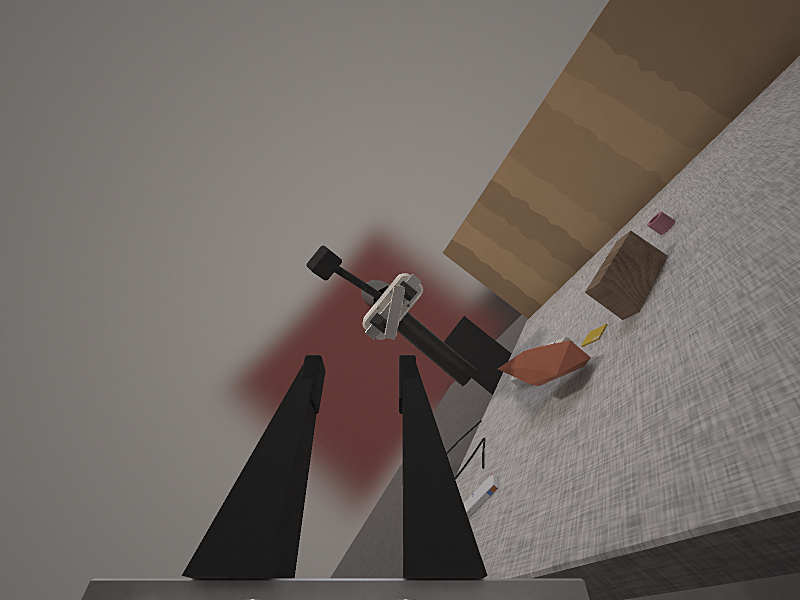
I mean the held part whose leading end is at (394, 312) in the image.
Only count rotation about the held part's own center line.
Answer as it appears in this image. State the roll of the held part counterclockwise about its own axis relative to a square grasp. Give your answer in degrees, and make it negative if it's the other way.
28
